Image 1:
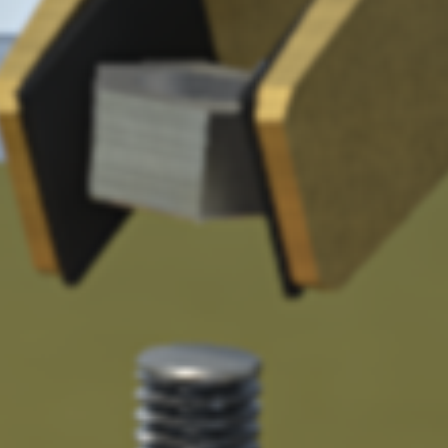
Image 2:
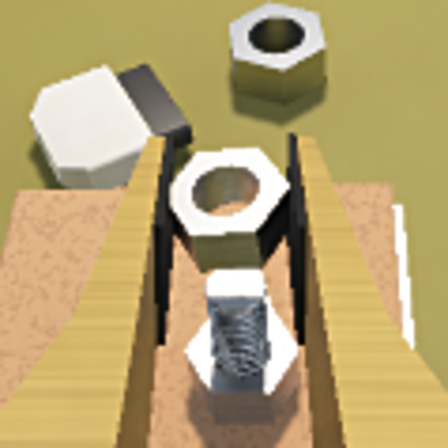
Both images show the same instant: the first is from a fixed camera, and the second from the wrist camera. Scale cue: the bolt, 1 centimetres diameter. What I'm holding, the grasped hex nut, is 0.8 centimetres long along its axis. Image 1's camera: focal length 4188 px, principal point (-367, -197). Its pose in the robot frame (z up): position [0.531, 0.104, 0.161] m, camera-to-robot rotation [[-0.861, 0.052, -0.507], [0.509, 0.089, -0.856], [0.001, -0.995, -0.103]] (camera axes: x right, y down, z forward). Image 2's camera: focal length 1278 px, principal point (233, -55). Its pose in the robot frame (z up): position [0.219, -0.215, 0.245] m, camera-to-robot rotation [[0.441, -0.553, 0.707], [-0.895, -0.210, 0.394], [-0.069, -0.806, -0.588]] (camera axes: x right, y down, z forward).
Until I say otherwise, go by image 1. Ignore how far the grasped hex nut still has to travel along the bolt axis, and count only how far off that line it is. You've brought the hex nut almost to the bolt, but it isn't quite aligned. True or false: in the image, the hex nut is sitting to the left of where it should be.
True
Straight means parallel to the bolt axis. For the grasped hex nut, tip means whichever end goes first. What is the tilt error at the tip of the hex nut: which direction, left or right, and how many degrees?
Left, 4°
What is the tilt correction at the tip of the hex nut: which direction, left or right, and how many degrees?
Right, 4°
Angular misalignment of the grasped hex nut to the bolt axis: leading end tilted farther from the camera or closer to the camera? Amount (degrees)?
Farther, 2°
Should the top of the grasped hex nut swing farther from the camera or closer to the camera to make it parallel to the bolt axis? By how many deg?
Farther, 2°
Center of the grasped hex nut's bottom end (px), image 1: (193, 193)
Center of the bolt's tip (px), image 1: (199, 357)
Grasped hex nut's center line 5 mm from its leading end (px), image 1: (199, 130)
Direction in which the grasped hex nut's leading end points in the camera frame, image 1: [-0.07, 0.99, 0.15]
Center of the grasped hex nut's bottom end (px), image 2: (234, 229)
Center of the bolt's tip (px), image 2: (235, 286)
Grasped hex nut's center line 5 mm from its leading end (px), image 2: (229, 206)
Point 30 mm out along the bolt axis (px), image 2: (221, 148)
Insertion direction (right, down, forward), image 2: [0.07, 0.81, 0.59]
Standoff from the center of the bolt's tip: 12.9 mm
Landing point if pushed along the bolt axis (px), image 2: (239, 285)
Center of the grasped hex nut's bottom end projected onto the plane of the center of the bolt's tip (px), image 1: (191, 356)
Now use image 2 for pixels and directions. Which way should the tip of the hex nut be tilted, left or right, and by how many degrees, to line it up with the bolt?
Left, 4 degrees
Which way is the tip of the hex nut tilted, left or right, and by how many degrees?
Right, 4 degrees
